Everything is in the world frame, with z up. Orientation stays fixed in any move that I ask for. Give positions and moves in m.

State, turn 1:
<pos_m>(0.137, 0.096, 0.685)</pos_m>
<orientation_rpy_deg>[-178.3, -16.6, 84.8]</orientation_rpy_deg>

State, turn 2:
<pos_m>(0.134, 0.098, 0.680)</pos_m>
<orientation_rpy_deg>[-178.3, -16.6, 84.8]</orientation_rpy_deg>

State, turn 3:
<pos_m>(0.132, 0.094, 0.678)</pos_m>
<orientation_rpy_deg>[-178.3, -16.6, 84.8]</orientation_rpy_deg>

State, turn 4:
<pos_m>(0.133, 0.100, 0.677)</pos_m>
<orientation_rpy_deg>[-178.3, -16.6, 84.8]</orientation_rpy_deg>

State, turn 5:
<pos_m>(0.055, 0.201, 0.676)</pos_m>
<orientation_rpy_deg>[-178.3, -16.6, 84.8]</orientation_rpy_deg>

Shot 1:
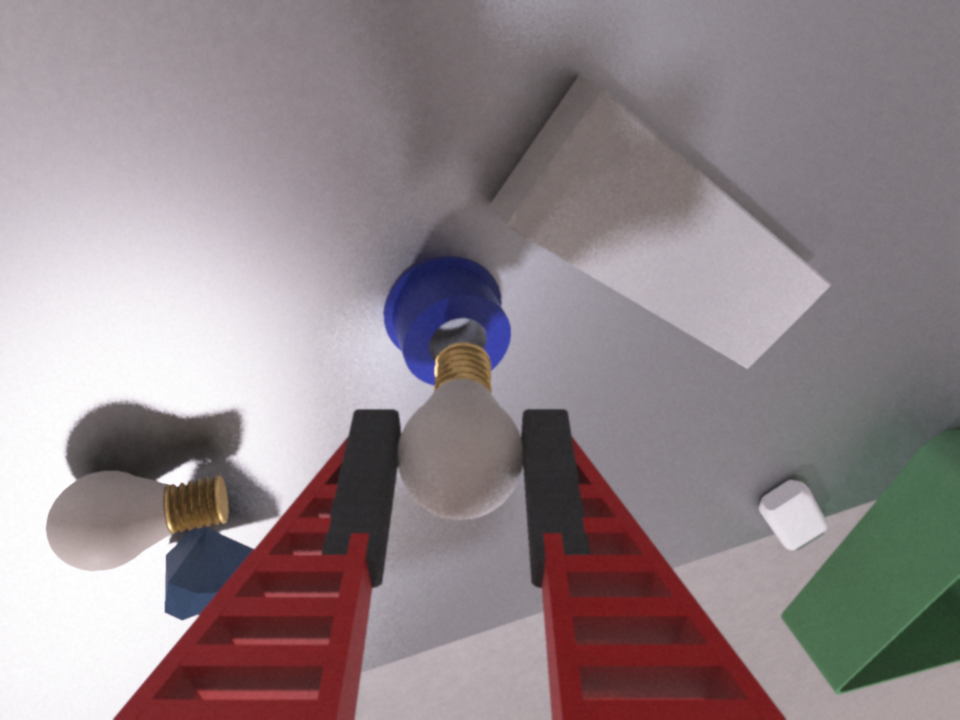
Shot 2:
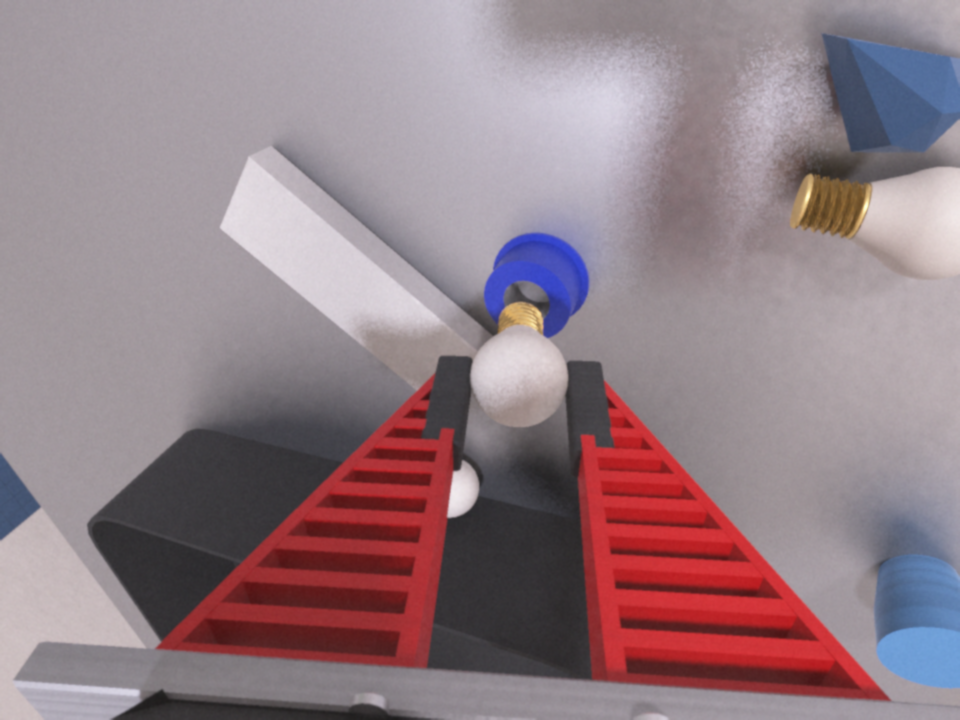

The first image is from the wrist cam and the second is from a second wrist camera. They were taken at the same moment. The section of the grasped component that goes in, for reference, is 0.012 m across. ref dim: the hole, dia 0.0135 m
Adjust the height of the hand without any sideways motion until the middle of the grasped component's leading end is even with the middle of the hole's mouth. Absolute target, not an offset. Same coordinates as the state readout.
(0.055, 0.201, 0.668)

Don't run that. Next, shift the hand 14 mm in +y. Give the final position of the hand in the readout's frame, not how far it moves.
(0.055, 0.215, 0.676)

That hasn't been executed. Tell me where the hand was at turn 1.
(0.137, 0.096, 0.685)
